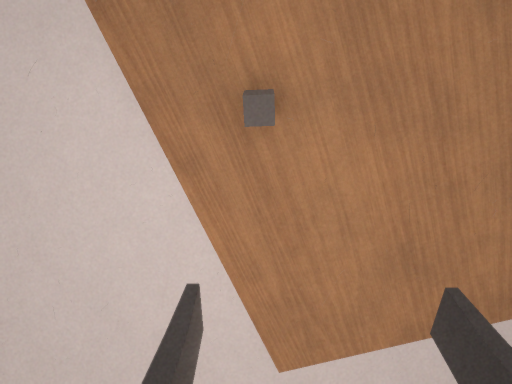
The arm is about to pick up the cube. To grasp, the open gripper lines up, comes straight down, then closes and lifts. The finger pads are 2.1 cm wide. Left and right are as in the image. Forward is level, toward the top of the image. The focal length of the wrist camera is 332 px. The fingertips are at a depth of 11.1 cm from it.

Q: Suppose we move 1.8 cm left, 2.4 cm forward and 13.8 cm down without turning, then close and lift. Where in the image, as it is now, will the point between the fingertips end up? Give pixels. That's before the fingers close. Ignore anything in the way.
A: (263, 128)

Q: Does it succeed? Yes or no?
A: Yes

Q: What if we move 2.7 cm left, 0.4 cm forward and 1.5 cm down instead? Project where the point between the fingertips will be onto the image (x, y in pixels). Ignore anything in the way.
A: (240, 271)

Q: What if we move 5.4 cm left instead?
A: (158, 307)

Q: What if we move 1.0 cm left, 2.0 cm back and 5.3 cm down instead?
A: (278, 259)

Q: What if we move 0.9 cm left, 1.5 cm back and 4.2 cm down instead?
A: (283, 265)

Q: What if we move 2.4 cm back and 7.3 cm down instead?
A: (295, 242)

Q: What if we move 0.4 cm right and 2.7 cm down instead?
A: (319, 259)
